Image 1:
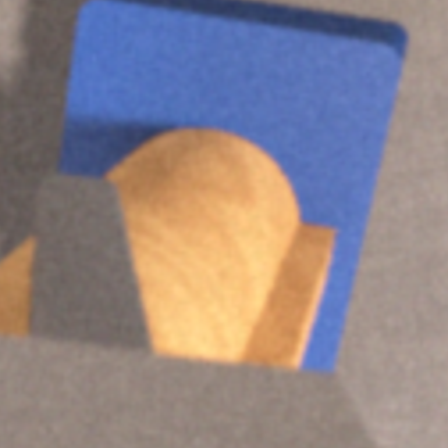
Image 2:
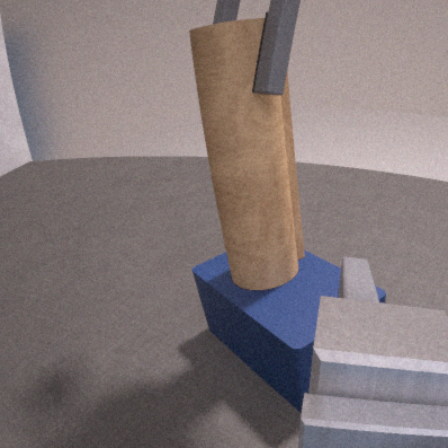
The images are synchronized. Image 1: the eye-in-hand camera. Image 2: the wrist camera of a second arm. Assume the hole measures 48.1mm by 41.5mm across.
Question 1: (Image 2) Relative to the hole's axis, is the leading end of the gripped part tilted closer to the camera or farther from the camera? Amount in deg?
0.0 deg
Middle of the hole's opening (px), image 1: (198, 228)
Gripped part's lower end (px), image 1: (198, 228)
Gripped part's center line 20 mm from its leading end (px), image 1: (180, 253)
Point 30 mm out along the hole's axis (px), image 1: (169, 267)
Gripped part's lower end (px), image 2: (264, 270)
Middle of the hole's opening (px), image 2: (264, 271)
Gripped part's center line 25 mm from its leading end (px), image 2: (258, 233)
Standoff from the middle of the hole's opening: 0.2 mm
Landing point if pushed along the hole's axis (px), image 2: (265, 271)
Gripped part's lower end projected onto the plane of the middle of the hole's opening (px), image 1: (199, 228)
